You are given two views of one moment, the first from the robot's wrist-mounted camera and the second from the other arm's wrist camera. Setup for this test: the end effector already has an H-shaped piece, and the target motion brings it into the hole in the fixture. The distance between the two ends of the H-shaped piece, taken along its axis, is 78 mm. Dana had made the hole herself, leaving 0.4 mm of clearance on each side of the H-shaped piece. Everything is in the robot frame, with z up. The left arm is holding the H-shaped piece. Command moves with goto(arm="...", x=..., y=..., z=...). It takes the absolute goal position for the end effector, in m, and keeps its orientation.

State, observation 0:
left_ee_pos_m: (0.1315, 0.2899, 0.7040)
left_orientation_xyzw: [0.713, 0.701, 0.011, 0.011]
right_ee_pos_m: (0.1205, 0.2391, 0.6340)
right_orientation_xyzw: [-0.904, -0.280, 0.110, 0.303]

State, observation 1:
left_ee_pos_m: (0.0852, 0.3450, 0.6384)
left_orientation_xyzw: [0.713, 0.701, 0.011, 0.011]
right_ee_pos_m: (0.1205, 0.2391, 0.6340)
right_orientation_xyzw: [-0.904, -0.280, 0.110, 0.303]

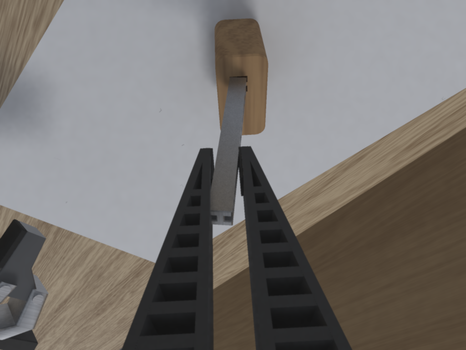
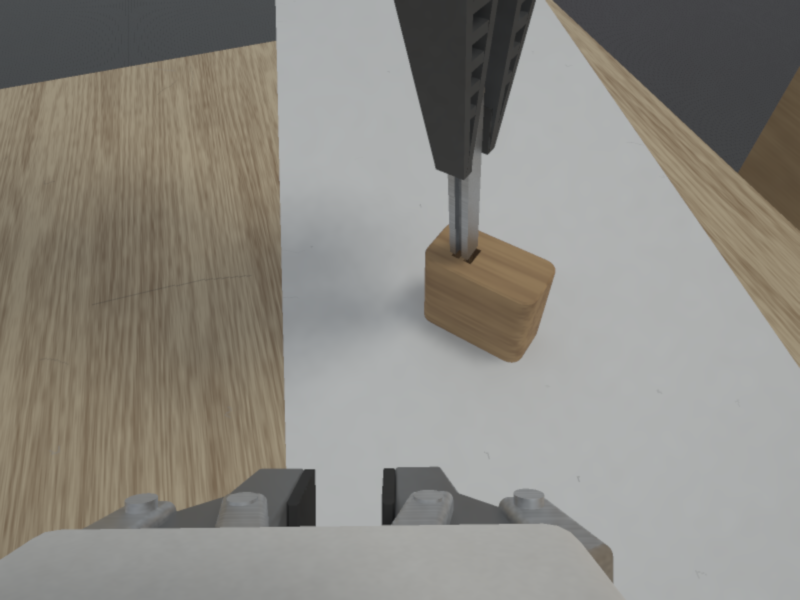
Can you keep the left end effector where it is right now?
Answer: goto(arm="left", x=0.0852, y=0.3450, z=0.6384)
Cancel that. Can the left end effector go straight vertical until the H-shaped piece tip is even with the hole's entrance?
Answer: goto(arm="left", x=0.0852, y=0.3450, z=0.6367)
